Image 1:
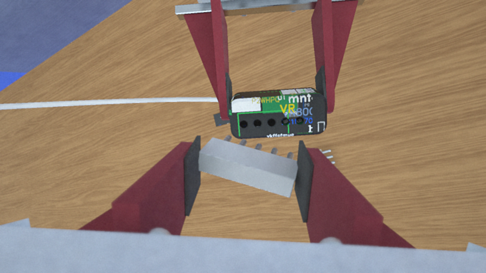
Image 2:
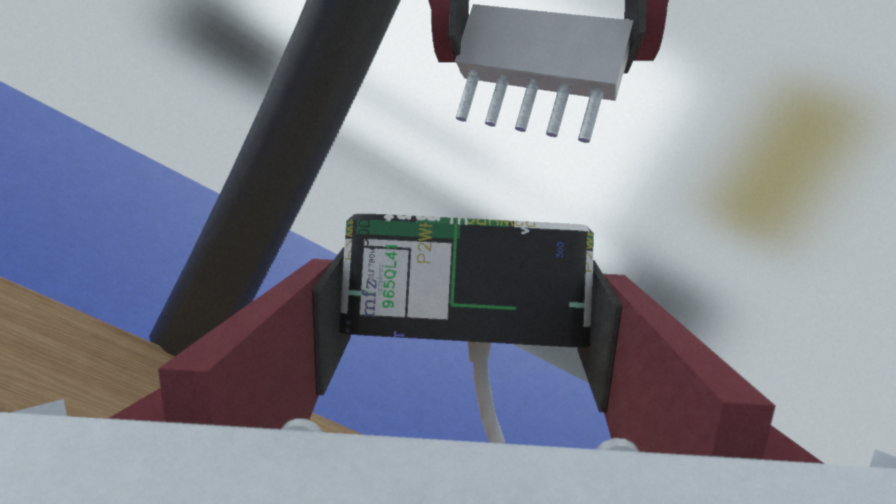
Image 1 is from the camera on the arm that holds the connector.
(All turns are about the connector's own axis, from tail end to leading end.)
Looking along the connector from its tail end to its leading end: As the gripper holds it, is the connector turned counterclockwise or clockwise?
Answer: clockwise
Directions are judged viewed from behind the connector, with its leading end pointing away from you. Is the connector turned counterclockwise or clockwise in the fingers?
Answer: clockwise
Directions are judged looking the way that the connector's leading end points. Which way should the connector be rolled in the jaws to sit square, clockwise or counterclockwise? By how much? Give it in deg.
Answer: 8 degrees counterclockwise
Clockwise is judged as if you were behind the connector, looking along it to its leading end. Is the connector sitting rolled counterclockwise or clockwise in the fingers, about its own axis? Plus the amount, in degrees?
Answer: 8 degrees clockwise
